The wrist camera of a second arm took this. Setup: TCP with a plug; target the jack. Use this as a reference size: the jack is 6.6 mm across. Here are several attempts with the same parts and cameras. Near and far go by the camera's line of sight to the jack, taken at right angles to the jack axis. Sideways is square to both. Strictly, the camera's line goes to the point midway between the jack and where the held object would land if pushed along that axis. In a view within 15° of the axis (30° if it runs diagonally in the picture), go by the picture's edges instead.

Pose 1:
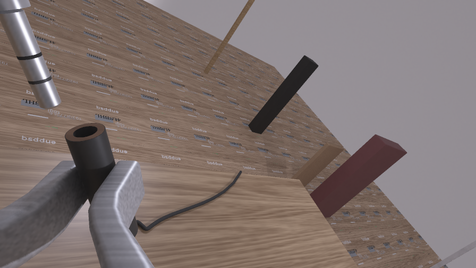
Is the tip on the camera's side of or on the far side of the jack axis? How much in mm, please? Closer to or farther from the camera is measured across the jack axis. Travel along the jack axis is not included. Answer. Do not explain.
Far side, 21.2 mm
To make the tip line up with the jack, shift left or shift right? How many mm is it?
Right, 6.3 mm
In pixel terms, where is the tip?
(51, 106)
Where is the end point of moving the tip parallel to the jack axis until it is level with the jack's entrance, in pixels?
(53, 110)
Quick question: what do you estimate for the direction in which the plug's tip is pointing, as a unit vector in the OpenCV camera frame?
[0.05, 0.85, 0.53]

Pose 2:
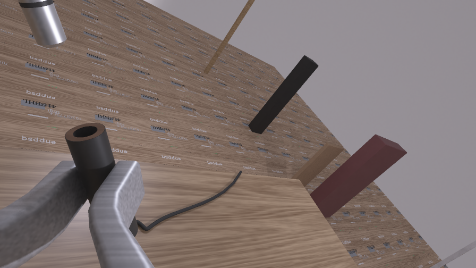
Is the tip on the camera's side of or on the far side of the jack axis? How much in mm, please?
Camera's side, 1.6 mm
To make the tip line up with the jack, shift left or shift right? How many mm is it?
Right, 0.6 mm
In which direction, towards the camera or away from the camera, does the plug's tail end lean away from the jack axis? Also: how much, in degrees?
Towards, 5°
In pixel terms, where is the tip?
(53, 44)
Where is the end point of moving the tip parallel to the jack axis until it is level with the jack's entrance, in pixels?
(83, 134)
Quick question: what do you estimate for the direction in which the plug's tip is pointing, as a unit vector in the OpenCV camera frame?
[0.01, 0.80, 0.60]

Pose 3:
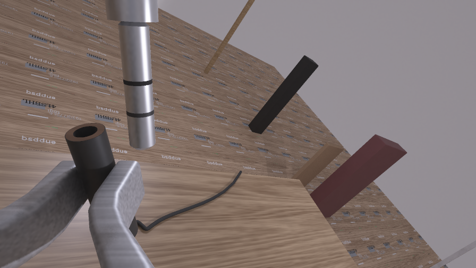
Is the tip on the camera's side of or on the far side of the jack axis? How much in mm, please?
Camera's side, 18.7 mm
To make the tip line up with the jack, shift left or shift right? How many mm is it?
Left, 12.9 mm
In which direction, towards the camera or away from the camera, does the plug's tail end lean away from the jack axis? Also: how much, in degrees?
Away, 5°
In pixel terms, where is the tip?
(143, 146)
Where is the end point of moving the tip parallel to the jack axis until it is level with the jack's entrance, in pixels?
(144, 152)
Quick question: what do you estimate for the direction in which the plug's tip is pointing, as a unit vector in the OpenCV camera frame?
[-0.06, 0.91, 0.40]

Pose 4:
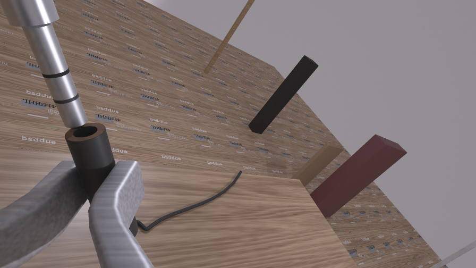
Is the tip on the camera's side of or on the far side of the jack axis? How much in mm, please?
Far side, 5.2 mm
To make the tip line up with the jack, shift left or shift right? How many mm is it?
Right, 1.5 mm
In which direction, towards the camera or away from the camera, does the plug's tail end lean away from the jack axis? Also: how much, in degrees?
Towards, 3°
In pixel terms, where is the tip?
(77, 124)
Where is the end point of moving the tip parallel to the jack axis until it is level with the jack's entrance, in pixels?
(77, 125)
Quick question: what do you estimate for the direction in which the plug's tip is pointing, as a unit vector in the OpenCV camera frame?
[0.01, 0.82, 0.58]

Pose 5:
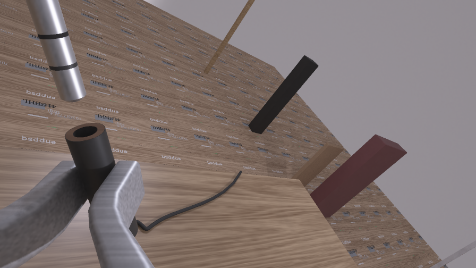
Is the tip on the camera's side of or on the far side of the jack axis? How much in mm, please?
0.0 mm
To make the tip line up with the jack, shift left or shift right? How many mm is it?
0.0 mm
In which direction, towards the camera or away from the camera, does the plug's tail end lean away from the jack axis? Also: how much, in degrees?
0°
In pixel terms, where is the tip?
(74, 98)
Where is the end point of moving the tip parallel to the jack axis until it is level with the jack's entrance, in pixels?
(85, 131)
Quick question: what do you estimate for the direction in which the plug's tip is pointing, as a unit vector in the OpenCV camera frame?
[0.01, 0.86, 0.52]

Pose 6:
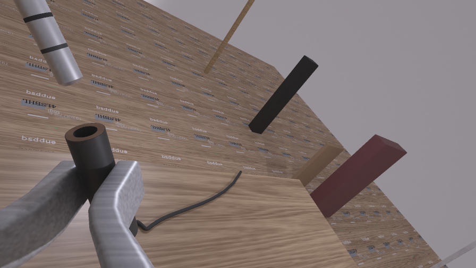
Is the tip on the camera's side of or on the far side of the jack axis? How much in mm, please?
Far side, 1.8 mm
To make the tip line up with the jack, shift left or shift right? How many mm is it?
Left, 0.7 mm
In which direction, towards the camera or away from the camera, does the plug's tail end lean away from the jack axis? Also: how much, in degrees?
Away, 12°
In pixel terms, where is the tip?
(72, 83)
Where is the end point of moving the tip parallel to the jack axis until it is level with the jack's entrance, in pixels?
(87, 128)
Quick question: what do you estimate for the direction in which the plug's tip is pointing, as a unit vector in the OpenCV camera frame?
[0.24, 0.87, 0.43]

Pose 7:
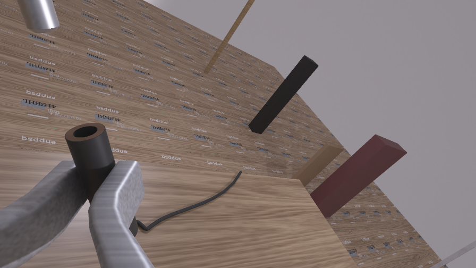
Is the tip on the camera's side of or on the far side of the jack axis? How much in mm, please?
Camera's side, 4.3 mm
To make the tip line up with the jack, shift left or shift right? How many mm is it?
Right, 1.4 mm
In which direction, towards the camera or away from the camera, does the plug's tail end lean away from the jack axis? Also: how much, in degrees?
Towards, 2°
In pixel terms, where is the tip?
(45, 30)
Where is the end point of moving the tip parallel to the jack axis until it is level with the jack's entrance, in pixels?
(82, 139)
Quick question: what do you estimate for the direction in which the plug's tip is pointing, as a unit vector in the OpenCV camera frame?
[-0.01, 0.84, 0.53]

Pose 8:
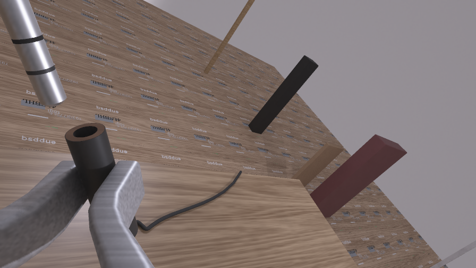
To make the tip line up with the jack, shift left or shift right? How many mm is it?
Right, 4.8 mm
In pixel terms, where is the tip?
(55, 103)
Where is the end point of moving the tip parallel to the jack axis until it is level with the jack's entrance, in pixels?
(66, 133)
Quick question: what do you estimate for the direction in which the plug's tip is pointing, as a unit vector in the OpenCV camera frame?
[0.05, 0.85, 0.52]
